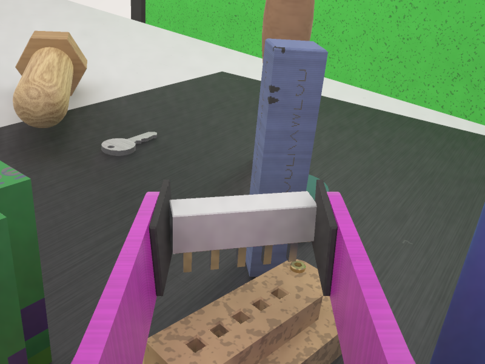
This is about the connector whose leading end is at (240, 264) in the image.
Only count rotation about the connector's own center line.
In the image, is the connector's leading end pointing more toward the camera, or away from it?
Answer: Away

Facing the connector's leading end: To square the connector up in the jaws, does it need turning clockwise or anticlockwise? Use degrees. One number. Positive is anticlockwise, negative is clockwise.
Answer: 13.6

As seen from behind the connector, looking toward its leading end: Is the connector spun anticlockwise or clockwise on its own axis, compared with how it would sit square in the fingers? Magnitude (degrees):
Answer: 13.6° anticlockwise

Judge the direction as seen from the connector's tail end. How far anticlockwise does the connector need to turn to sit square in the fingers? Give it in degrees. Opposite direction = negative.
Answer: -13.6

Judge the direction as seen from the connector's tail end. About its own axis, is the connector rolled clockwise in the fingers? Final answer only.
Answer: No
